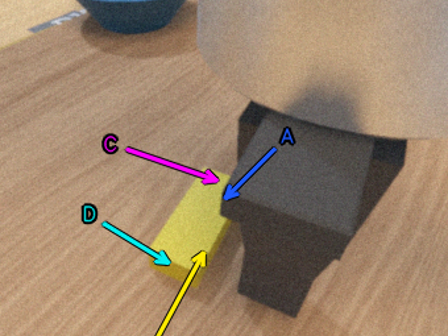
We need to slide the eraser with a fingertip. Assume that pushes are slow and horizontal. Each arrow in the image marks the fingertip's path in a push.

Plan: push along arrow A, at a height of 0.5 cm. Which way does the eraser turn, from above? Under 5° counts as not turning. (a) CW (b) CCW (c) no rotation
c
